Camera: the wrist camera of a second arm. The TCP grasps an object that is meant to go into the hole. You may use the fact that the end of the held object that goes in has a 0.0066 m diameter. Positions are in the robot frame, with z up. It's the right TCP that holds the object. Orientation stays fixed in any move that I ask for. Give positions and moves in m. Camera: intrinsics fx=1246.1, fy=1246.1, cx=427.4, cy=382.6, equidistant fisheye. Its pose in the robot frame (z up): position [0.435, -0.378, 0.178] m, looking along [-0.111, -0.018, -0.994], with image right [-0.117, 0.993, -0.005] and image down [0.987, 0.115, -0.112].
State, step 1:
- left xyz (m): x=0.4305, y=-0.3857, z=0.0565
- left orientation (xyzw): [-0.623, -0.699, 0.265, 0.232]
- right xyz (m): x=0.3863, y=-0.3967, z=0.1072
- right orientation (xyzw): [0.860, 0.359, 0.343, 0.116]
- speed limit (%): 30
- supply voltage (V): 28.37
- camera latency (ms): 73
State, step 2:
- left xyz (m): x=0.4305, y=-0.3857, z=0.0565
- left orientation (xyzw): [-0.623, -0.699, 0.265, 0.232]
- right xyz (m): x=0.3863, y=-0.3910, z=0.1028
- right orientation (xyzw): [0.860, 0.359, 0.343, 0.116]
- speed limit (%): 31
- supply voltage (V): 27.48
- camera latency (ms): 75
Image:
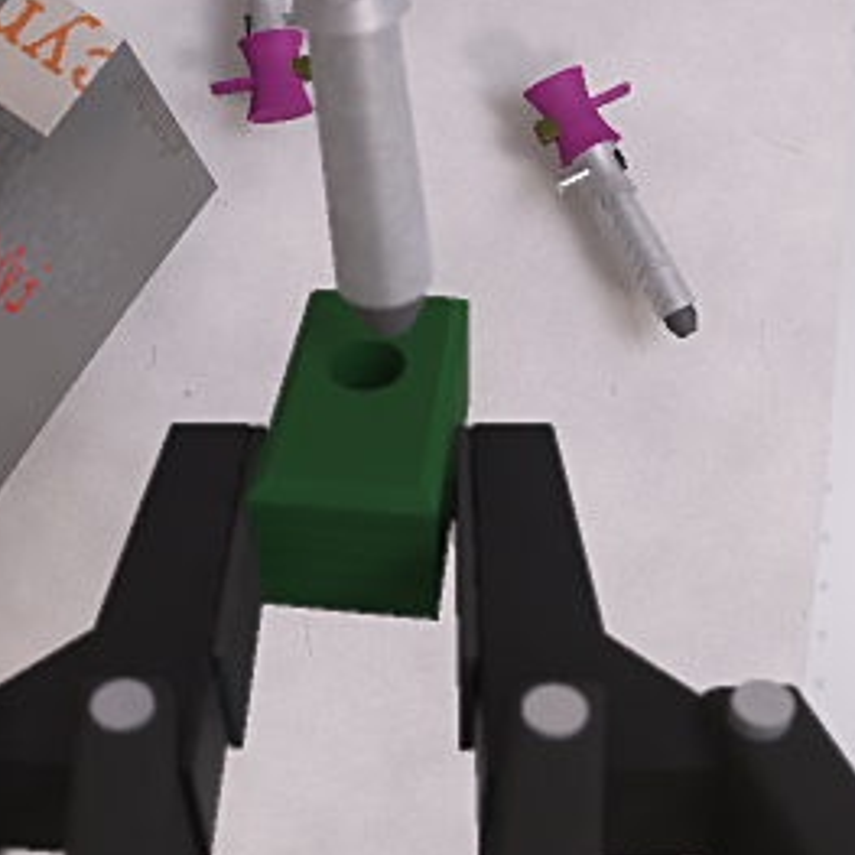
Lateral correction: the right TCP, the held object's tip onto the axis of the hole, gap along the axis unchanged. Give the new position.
x=0.3853, y=-0.3937, z=0.1016
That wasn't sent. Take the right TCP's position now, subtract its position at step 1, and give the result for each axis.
x=0.0000, y=0.0057, z=-0.0044
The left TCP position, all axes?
x=0.4305, y=-0.3857, z=0.0565
